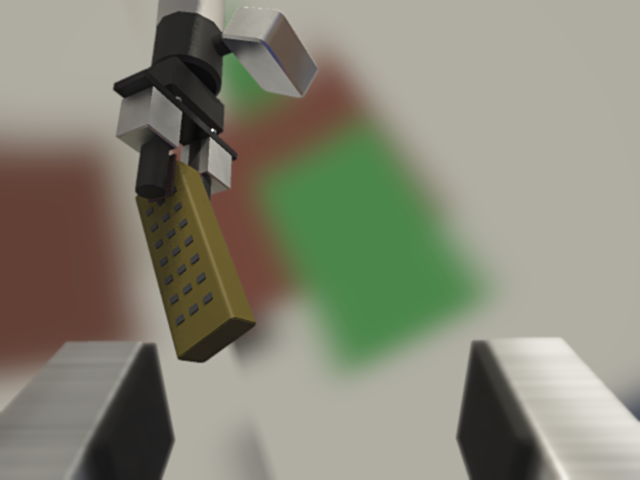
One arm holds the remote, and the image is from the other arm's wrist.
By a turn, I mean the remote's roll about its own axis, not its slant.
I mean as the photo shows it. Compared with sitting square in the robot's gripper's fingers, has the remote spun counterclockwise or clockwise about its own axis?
counterclockwise
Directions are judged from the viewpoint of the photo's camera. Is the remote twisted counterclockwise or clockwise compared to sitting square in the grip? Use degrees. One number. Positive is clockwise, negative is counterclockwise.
-5.7
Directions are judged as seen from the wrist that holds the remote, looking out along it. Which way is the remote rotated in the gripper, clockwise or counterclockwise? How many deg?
5.7° clockwise
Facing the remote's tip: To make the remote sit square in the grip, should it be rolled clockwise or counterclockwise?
clockwise
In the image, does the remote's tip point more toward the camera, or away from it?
toward
